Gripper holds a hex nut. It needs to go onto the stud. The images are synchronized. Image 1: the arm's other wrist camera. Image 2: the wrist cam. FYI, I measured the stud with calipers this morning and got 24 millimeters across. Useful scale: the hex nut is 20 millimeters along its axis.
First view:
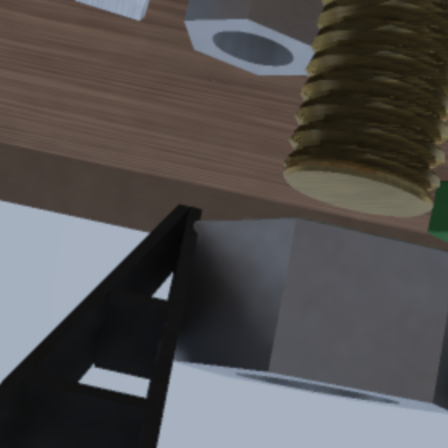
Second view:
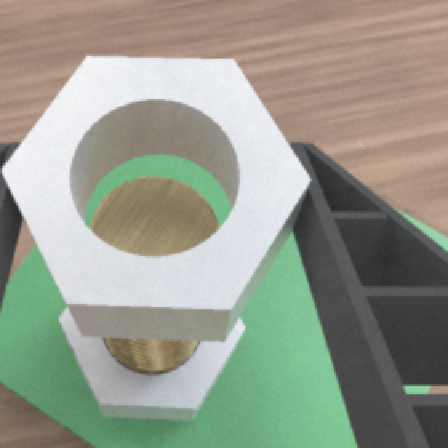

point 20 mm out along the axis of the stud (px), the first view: (328, 324)
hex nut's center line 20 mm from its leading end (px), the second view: (154, 176)
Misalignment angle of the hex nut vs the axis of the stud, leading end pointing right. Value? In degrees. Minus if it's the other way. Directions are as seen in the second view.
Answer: 2
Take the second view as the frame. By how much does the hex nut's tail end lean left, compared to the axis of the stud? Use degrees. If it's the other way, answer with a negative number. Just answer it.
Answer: 2
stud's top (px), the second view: (154, 236)
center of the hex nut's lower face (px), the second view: (158, 222)
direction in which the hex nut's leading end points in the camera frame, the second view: [0.04, 0.40, 0.92]
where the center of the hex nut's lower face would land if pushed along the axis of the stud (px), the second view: (157, 241)
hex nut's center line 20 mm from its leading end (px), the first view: (318, 386)
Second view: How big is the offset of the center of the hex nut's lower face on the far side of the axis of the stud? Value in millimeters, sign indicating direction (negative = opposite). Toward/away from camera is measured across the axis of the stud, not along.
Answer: -1
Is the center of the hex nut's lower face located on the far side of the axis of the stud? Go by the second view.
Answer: no
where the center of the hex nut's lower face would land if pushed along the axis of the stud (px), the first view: (355, 193)
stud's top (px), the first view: (357, 195)
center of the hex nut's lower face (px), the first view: (341, 252)
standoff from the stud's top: 9 mm
